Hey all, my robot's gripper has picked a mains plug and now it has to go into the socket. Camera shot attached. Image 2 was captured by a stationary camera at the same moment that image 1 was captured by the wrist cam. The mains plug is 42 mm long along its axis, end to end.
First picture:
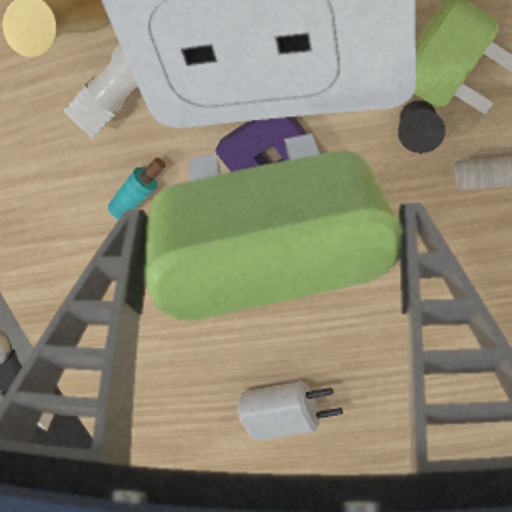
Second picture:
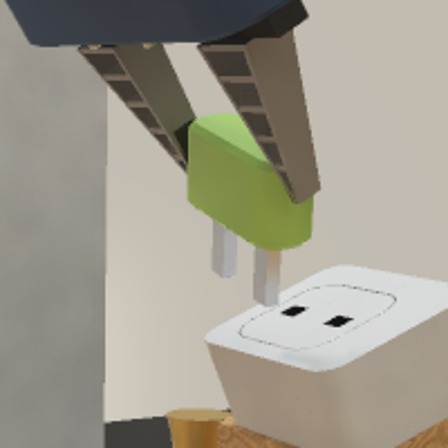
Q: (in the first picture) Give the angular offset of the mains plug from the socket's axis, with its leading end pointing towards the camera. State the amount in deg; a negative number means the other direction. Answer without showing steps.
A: -19
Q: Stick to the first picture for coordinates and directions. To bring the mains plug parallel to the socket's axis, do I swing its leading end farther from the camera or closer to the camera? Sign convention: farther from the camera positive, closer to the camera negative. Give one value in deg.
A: -19
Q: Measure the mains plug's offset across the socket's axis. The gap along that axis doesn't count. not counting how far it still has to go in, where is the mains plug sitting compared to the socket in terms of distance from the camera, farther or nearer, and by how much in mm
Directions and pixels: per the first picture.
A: farther, 16 mm
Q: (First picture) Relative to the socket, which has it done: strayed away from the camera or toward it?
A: away
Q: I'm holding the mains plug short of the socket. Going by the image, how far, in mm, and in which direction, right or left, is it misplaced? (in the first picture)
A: 5 mm, right
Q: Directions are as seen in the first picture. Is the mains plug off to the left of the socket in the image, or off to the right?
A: It's off to the right.
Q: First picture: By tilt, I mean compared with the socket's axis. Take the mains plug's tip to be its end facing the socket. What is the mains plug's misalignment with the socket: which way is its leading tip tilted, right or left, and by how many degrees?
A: Left, 9 degrees
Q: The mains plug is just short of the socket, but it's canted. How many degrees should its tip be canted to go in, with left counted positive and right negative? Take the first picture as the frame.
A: -9°
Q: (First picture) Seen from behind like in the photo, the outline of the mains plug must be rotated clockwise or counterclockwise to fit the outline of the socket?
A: counterclockwise
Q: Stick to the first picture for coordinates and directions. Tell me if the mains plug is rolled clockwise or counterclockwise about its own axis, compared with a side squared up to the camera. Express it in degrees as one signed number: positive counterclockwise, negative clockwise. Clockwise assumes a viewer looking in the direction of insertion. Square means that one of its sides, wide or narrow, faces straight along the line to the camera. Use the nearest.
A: -1
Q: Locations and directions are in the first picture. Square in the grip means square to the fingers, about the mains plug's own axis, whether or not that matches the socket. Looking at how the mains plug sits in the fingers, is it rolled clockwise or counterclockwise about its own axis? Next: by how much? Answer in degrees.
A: 2° counterclockwise
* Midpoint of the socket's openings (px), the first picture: (245, 49)
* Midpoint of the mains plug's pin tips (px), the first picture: (251, 152)
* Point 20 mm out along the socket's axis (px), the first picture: (235, 109)
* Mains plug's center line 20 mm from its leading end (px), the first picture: (262, 201)
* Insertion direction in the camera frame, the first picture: [-0.04, -0.84, 0.55]
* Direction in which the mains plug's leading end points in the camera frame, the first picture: [-0.26, -0.62, 0.74]
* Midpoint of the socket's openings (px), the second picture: (315, 316)
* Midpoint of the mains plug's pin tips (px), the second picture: (244, 288)
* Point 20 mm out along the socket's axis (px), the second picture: (292, 249)
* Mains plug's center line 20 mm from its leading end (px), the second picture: (247, 217)
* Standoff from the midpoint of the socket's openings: 17 mm
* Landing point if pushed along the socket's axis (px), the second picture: (263, 343)
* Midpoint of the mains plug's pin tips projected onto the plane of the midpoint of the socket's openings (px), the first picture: (257, 102)
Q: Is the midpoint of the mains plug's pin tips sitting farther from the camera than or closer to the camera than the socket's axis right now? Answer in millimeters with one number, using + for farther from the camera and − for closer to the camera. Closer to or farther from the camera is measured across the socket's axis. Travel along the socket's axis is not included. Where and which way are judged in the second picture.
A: -7
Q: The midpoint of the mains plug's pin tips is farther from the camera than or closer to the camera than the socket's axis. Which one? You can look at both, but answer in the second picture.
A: Closer
